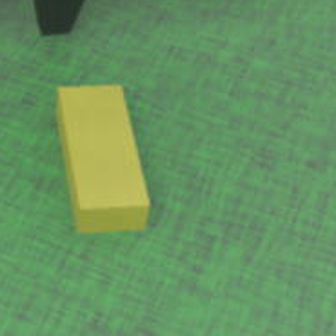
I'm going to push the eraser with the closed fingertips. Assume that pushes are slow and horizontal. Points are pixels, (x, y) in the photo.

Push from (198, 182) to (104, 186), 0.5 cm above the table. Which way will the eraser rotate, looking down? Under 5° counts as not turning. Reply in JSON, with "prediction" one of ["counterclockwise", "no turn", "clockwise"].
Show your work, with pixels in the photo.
In the photo, it goes mostly left.
The center of mass is at (99, 155).
The push's line passes below the center of mass.
Pushing left, below the center of mass, turns it clockwise.
Answer: {"prediction": "clockwise"}
